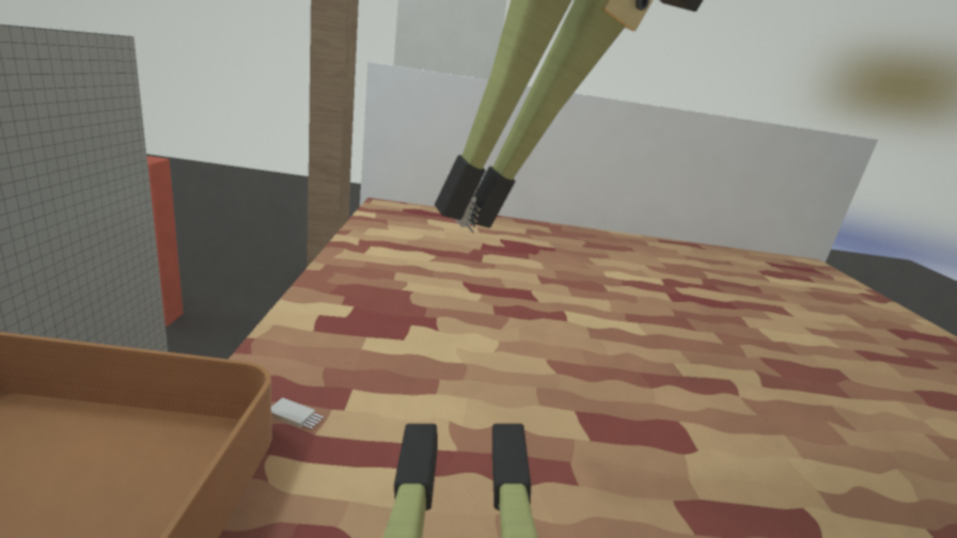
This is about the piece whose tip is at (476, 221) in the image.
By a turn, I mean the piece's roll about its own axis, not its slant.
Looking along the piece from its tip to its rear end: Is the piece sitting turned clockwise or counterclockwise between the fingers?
counterclockwise
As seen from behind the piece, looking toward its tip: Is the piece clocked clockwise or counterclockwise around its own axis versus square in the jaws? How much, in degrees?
15 degrees clockwise
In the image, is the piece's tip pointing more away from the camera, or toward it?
toward
